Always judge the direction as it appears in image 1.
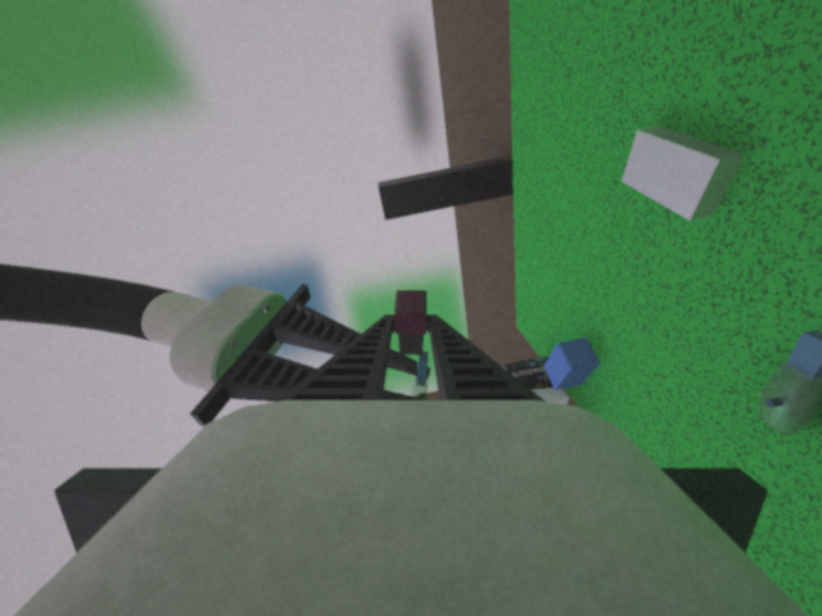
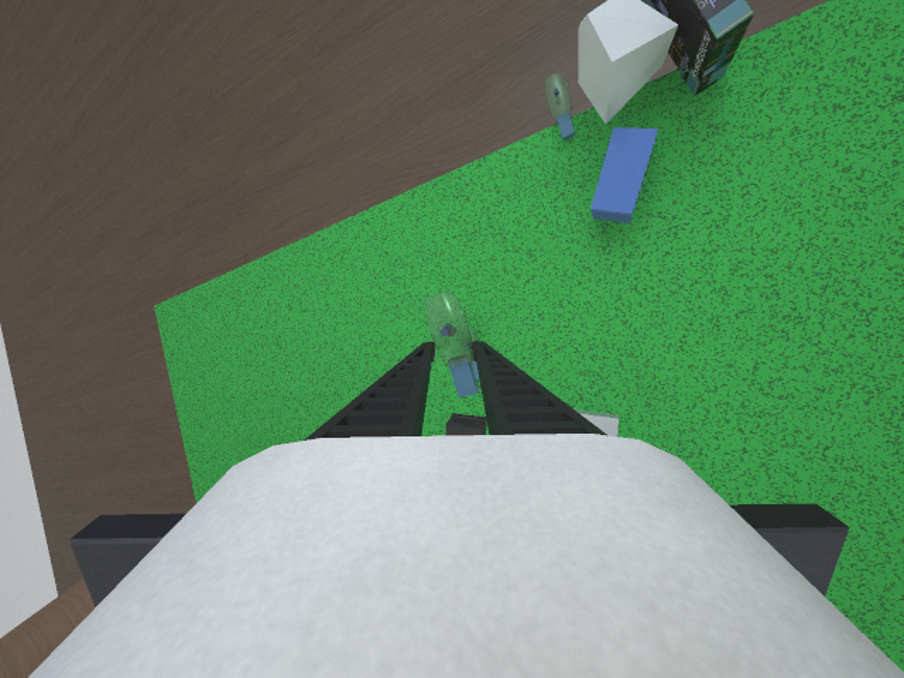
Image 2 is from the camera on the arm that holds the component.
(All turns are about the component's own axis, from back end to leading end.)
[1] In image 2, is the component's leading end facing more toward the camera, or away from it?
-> Away
